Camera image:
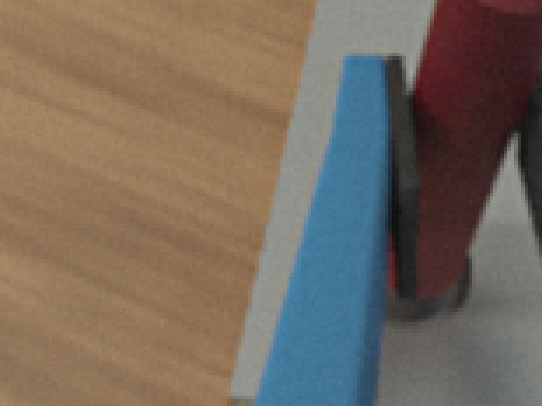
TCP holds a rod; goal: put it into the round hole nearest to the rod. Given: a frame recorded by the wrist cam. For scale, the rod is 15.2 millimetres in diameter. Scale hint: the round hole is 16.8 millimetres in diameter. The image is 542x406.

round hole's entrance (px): (408, 267)
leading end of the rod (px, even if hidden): (414, 258)
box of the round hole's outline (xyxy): [355, 217, 461, 319]
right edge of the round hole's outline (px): (461, 276)
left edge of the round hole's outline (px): (356, 258)
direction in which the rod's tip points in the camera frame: [-0.10, 0.69, 0.72]
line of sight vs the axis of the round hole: 22 deg
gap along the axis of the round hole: 0.9 mm
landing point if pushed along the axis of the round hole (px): (413, 261)
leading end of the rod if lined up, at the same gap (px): (408, 264)
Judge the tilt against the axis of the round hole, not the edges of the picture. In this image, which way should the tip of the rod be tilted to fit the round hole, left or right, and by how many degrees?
Right, 5 degrees
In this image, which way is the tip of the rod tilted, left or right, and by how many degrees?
Left, 5 degrees
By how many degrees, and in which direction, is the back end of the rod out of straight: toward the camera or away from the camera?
6°, away from the camera
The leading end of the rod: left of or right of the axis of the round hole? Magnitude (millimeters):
right, 0.7 mm
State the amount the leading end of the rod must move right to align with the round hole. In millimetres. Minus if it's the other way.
-0.7
